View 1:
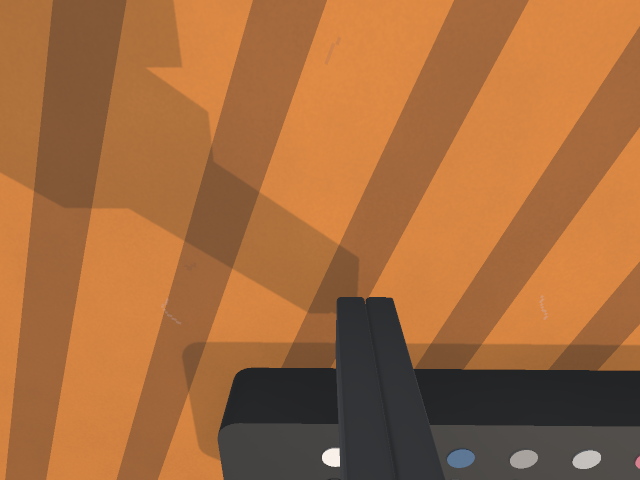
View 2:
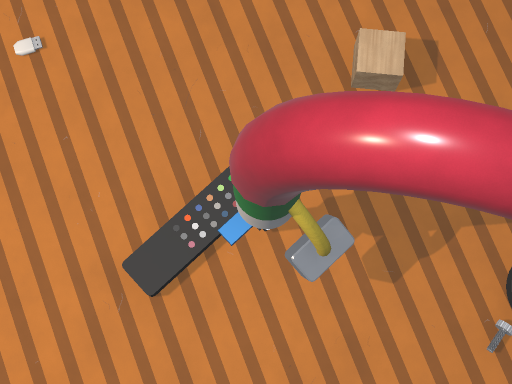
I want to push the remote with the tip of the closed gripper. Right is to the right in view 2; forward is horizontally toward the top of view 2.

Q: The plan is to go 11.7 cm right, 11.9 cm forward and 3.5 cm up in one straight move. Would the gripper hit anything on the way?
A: No
